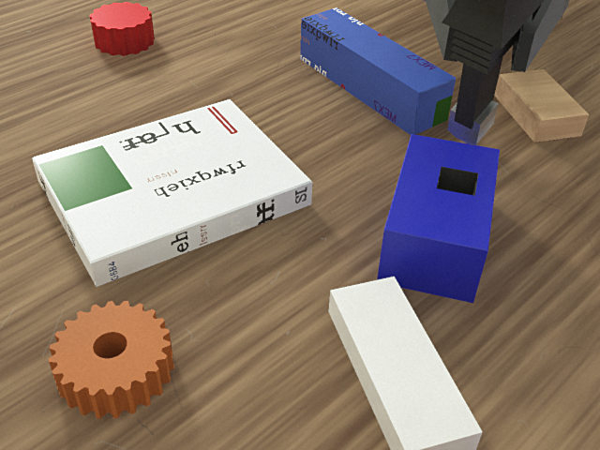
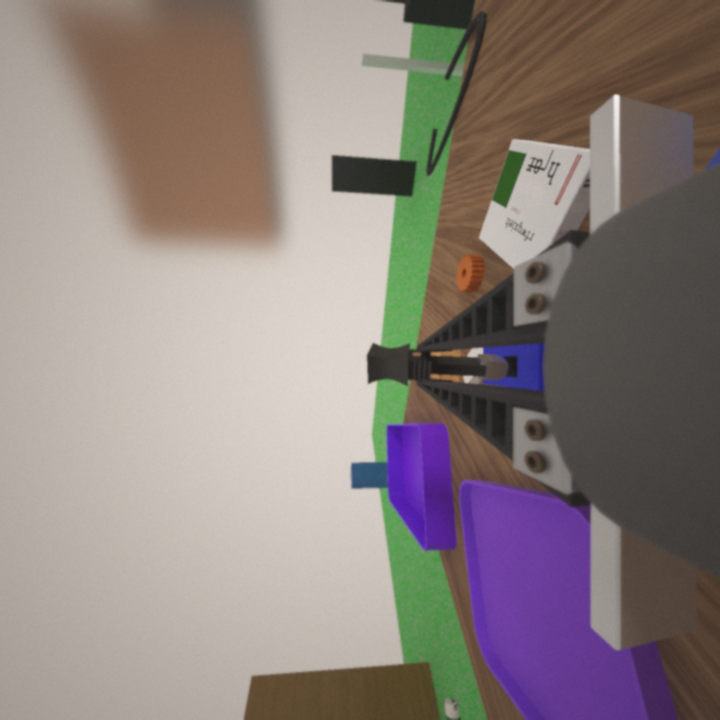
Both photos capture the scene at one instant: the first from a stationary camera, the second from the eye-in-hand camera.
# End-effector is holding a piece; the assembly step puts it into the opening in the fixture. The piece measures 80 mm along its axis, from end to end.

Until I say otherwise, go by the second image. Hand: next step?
Tilt the piece's rear end 16 degrees toward the viewer, pivoting on its tip. Twist it 24 degrees anticlockwise, as seen from its rear end. Shift the piece 0.7 mm toward the top of the picture and 12.6 mm away from the viewer. Then slide it straight in.
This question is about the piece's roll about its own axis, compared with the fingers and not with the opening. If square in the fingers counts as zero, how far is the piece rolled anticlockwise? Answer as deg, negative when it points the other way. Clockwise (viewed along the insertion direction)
-23
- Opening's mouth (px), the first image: [457, 180]
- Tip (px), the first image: [468, 135]
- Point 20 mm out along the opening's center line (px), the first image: [468, 133]
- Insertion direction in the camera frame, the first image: [-0.02, 0.75, 0.67]
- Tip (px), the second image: [506, 367]
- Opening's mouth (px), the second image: [510, 366]
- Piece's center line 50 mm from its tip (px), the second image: [417, 364]
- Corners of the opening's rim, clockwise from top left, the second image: [504, 356], [517, 355], [517, 377], [504, 376]
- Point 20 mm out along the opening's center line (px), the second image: [479, 366]
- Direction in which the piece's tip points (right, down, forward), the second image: [0.98, 0.03, -0.20]
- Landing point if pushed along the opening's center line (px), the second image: [524, 367]
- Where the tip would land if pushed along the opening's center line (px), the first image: [463, 160]
